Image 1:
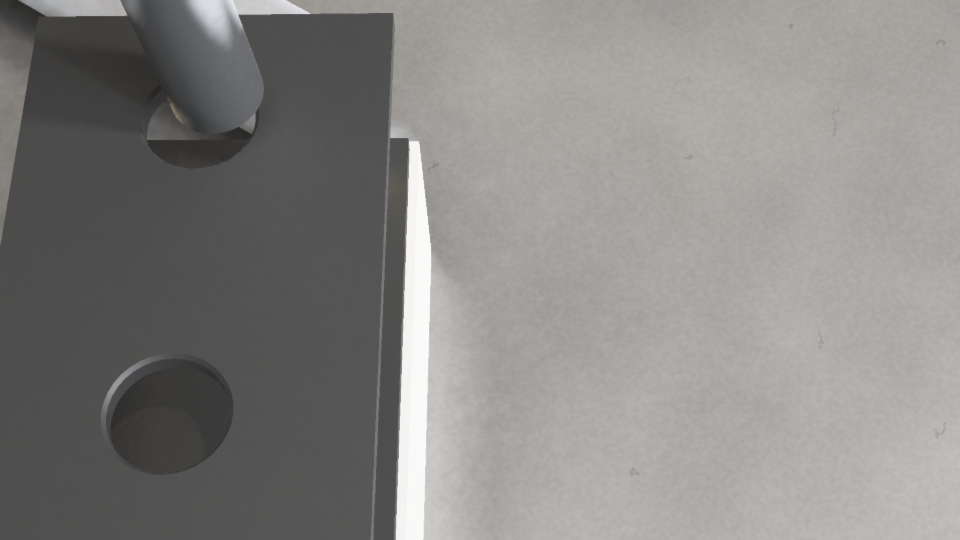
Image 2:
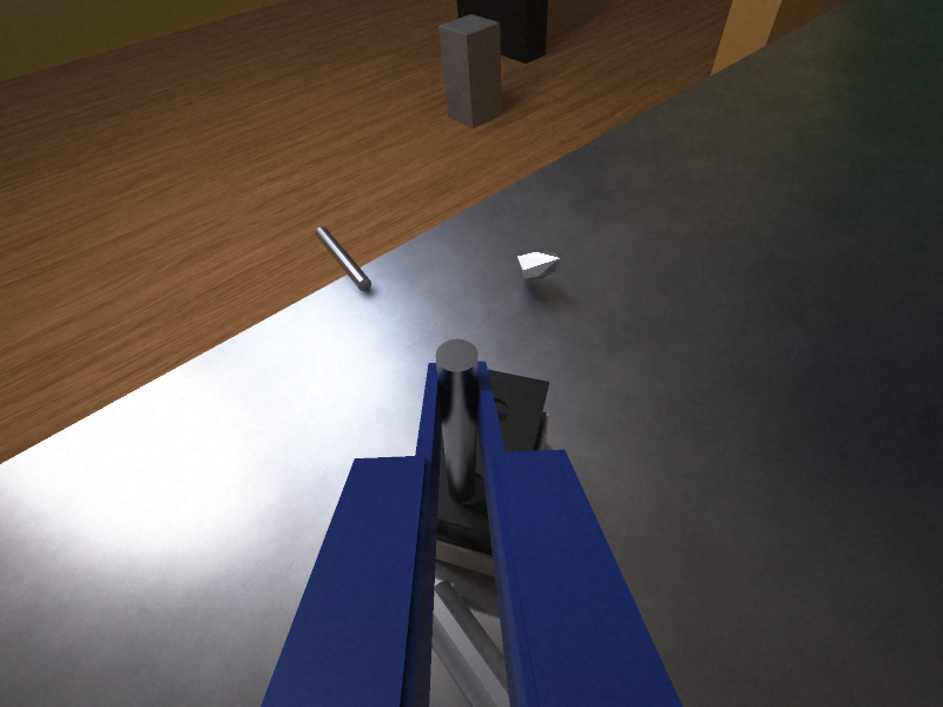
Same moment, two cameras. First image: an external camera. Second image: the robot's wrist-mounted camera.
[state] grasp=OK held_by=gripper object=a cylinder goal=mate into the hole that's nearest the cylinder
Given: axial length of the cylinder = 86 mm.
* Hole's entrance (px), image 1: (198, 118)
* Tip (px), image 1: (217, 93)
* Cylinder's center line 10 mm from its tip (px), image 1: (196, 45)
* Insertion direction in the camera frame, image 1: [0.03, 0.48, 0.87]
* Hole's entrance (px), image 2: (469, 487)
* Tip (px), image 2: (461, 488)
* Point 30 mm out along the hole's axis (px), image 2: (462, 454)
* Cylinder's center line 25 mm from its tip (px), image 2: (460, 460)
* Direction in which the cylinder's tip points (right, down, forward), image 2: [0.00, 0.64, 0.77]
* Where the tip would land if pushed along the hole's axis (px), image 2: (462, 491)
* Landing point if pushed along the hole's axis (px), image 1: (220, 104)
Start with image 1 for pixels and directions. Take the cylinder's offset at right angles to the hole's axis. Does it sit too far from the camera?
Yes.
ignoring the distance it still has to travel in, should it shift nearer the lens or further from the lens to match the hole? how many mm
nearer the lens, 1.2 mm
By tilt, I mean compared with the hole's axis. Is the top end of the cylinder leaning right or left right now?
Left
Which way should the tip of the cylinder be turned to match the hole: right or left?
Left
